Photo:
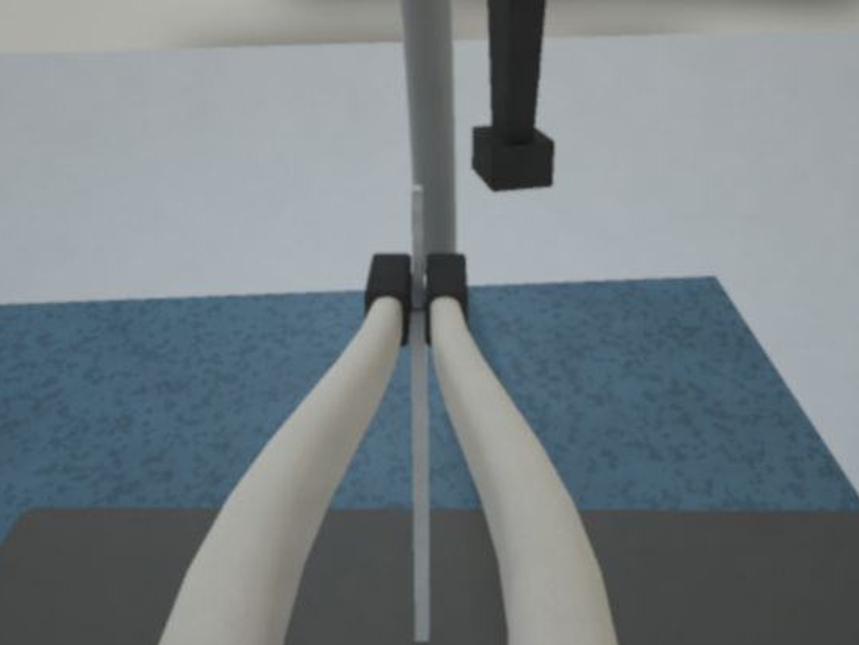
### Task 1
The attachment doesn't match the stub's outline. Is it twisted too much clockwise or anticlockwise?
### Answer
anticlockwise
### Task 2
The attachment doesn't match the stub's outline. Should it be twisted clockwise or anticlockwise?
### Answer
clockwise
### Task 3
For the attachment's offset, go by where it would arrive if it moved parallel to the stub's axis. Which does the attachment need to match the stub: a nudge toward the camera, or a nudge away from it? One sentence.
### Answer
It needs a nudge away from the camera.
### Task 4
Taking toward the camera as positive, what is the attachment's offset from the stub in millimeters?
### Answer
9.0 mm
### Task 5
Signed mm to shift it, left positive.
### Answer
20.2 mm
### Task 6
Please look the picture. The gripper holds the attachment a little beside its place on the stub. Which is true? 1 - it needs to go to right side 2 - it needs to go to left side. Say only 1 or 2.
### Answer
2
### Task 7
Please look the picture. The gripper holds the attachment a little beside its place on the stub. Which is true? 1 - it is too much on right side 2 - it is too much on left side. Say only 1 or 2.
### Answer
1
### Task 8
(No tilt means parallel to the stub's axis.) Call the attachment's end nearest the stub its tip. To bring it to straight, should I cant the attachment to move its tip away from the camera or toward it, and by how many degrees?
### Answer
Tip toward the camera, 4.9°
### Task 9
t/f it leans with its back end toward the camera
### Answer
true
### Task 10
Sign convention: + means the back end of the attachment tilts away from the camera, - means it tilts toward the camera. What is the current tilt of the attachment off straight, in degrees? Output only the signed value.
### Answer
-4.9
